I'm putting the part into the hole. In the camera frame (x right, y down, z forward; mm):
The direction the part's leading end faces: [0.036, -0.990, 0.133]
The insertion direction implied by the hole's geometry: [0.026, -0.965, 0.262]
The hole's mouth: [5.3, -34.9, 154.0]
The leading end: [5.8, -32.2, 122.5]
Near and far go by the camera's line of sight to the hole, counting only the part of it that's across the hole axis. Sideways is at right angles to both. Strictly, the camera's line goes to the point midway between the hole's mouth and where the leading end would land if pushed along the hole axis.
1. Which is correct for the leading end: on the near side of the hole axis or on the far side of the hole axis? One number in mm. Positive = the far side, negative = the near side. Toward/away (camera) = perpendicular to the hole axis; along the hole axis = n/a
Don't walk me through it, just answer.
-29.6
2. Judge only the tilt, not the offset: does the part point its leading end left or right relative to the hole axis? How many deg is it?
1° right
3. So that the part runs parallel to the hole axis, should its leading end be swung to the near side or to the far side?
far side
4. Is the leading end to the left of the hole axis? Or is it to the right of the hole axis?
right
